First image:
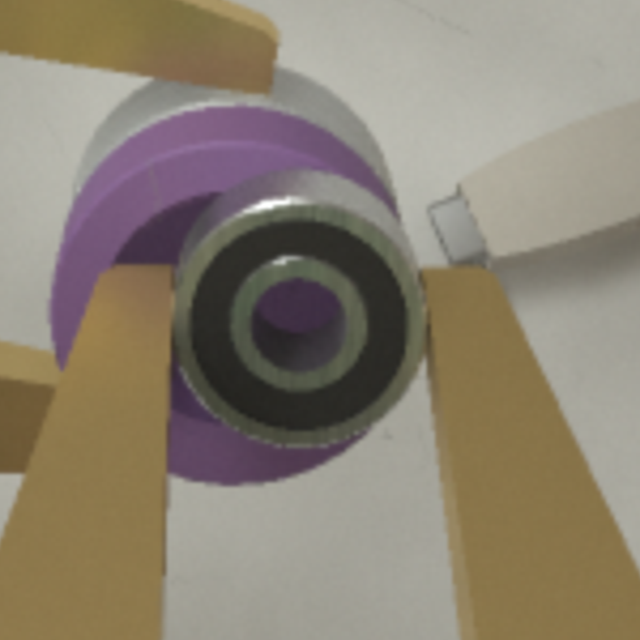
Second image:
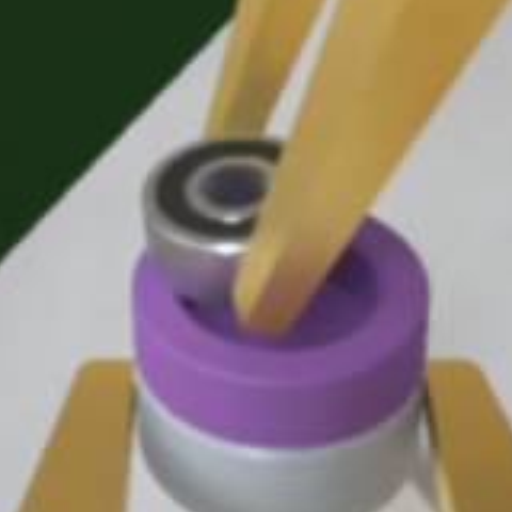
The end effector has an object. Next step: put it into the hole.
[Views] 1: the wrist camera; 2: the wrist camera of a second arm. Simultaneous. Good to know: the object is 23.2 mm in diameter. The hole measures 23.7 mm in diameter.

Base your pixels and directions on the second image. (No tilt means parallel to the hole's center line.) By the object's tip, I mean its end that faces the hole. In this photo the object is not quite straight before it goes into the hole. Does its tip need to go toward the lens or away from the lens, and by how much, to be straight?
Toward the lens, 3°
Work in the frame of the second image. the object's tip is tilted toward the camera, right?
no
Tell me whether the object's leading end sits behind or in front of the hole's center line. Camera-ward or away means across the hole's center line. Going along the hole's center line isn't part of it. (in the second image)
Behind
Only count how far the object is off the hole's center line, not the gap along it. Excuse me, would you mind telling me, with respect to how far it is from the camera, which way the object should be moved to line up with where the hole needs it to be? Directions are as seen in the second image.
Nearer the camera
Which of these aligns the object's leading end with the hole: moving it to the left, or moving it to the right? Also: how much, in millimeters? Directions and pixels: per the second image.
5 mm right
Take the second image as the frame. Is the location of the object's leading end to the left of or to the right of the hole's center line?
Left
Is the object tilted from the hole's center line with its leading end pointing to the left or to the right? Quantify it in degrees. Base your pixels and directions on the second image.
4° right
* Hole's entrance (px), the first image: [234, 318]
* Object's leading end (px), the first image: [297, 287]
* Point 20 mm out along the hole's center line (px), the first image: [235, 437]
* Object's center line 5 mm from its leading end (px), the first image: [298, 310]
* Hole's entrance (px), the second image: [280, 276]
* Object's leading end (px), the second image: [240, 240]
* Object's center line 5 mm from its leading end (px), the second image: [237, 207]
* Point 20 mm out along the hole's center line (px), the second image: [281, 132]
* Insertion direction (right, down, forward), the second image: [0.01, 0.93, 0.38]
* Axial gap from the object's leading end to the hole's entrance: 1 mm
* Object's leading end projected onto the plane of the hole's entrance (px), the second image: [240, 249]
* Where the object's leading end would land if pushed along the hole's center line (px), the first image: [297, 281]
